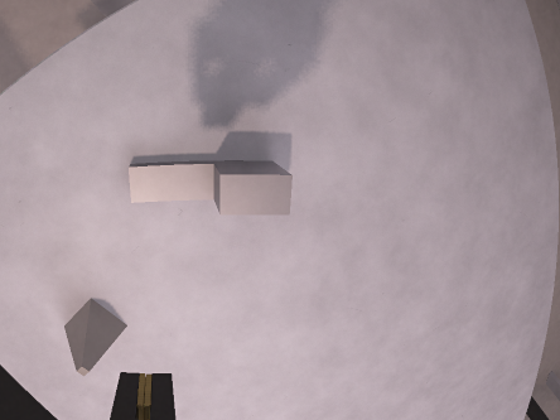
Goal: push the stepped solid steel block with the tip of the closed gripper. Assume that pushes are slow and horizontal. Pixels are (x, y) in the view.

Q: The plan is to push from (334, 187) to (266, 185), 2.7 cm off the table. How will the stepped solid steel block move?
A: It slides along with almost no turn.
